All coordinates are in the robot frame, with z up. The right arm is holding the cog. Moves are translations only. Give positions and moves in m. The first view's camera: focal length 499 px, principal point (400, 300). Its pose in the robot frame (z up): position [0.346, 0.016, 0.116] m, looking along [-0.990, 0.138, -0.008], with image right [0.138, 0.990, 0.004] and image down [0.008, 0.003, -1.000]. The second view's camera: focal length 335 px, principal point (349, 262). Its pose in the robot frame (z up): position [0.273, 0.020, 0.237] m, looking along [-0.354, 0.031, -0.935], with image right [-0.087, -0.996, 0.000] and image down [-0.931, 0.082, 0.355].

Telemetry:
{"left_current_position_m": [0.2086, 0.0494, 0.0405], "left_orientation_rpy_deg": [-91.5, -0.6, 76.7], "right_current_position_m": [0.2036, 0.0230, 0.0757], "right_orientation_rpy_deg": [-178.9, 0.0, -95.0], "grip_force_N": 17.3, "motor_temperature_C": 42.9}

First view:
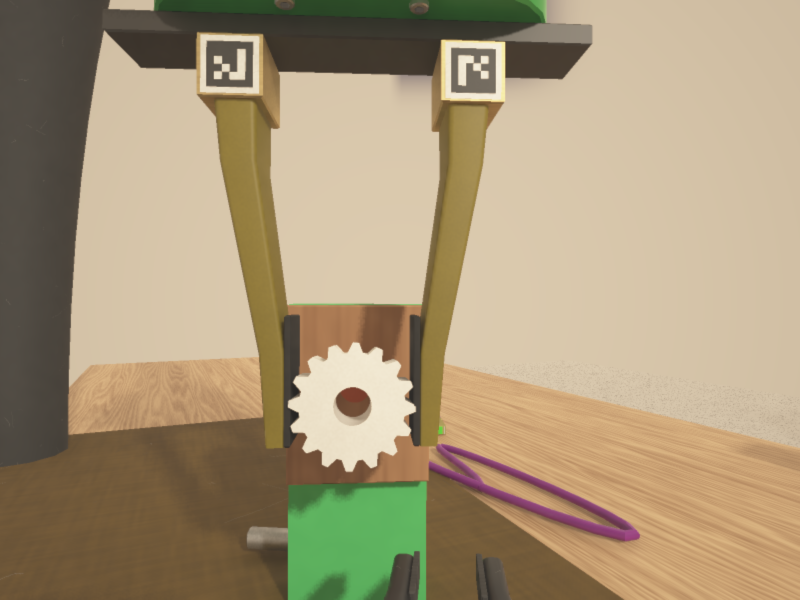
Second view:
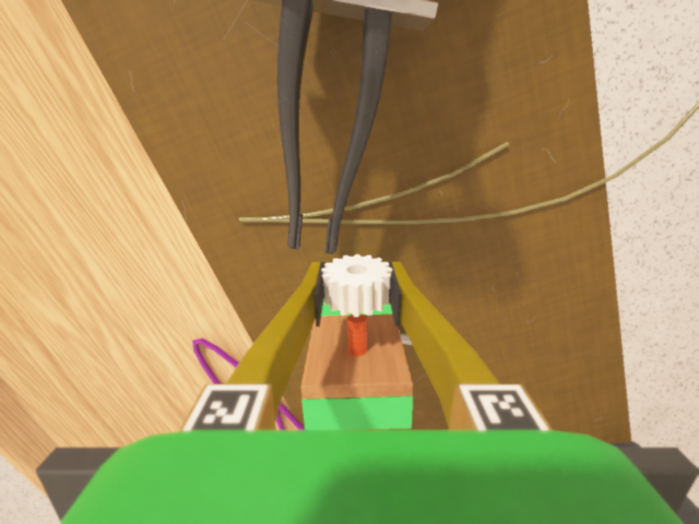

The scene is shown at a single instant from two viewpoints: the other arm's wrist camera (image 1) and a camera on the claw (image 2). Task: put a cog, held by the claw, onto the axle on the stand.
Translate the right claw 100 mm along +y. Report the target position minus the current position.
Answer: [0.0000, 0.1000, 0.0000]
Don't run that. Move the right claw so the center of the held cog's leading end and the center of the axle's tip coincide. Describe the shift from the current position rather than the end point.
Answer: [-0.0111, 0.0011, 0.0016]
